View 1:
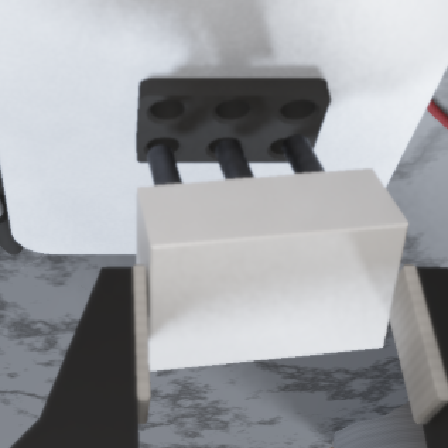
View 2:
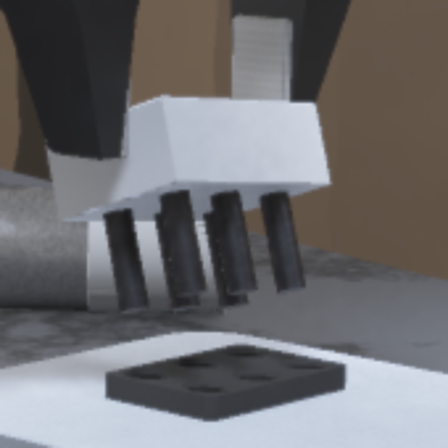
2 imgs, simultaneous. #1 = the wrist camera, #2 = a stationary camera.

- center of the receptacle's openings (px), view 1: (229, 131)
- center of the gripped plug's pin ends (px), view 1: (226, 178)
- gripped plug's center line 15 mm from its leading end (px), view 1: (248, 235)
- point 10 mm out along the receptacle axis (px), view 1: (235, 177)
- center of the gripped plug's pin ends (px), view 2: (214, 300)
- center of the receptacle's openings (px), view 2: (226, 369)
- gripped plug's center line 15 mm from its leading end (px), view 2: (196, 207)
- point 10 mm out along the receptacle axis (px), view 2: (228, 306)
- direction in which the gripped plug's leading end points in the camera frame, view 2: [0.16, 0.98, -0.15]
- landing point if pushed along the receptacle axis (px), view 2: (211, 369)
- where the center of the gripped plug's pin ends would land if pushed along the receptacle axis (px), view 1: (220, 126)

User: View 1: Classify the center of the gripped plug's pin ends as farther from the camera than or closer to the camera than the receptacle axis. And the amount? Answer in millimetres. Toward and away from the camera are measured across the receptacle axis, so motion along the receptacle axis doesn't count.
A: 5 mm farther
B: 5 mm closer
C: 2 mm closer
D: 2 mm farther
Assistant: C

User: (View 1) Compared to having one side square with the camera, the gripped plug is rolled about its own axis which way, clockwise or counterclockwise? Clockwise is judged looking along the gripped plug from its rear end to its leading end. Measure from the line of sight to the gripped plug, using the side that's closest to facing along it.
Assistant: clockwise

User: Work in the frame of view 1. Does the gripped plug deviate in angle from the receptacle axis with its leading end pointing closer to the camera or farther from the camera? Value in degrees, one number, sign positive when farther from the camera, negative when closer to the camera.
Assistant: 19

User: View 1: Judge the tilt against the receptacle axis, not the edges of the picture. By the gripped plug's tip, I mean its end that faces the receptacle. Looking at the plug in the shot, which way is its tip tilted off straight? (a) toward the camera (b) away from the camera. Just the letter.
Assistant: b

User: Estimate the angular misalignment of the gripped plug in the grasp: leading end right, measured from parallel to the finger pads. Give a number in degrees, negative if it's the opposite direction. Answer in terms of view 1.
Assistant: -6

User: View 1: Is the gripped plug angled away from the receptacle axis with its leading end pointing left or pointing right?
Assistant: left

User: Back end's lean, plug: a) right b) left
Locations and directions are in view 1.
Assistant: a

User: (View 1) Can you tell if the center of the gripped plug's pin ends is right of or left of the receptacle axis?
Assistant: left

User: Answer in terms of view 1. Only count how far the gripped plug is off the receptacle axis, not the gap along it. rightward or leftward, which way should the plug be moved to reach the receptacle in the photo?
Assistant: rightward

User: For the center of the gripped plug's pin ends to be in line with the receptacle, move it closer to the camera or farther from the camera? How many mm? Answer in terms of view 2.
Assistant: 1 mm farther
